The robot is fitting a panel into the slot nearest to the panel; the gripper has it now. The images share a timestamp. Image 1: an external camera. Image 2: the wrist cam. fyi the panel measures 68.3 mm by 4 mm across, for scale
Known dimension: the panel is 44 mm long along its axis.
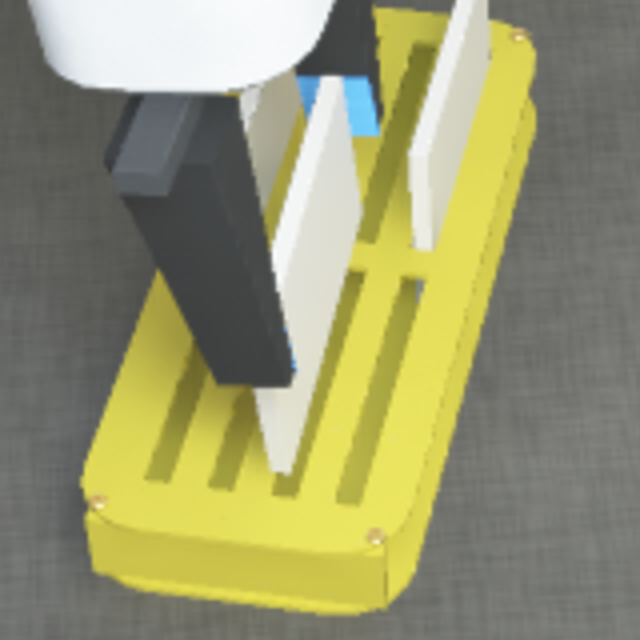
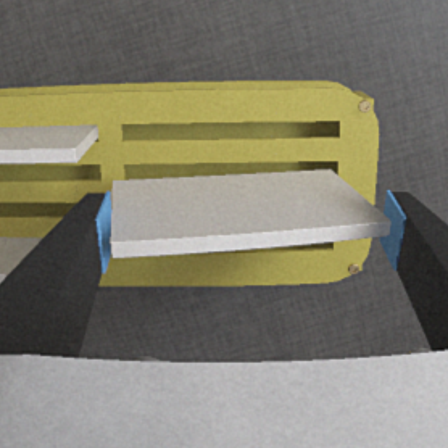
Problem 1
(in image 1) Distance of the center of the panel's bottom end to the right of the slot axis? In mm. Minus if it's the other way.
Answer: 0
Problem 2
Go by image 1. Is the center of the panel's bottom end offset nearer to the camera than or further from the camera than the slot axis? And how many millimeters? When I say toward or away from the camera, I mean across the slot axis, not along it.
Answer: 2 mm further
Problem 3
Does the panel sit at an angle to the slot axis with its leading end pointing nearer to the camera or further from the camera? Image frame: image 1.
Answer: Further
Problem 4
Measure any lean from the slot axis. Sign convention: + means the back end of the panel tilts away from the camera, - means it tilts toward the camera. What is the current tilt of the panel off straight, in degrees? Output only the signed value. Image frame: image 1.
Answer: -9.1
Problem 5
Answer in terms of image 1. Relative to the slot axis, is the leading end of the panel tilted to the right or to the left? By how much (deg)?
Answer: 3.1 degrees right
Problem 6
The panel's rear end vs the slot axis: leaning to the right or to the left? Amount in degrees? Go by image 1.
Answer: 3.1 degrees left
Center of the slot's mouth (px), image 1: x=320, y=378
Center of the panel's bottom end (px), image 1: x=318, y=339
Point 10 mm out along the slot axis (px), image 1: x=317, y=343
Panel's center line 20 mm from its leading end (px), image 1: x=307, y=280
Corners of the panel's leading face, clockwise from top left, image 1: x=344, y=210, x=362, y=213, x=290, y=474, x=271, y=472
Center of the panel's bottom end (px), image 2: x=225, y=181
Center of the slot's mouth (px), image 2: x=231, y=171
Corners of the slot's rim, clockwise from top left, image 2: x=123, y=164, x=338, y=160, x=337, y=177, x=124, y=180
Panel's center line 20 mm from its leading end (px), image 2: x=238, y=204
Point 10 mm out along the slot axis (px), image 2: x=232, y=180
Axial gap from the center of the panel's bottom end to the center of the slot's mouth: 9 mm
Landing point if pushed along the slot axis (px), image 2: x=224, y=172
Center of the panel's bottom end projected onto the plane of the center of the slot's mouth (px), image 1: x=320, y=370
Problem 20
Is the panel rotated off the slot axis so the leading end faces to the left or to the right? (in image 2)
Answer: Left
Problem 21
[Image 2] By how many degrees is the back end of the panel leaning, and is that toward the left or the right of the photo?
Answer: 9.6°, toward the right.
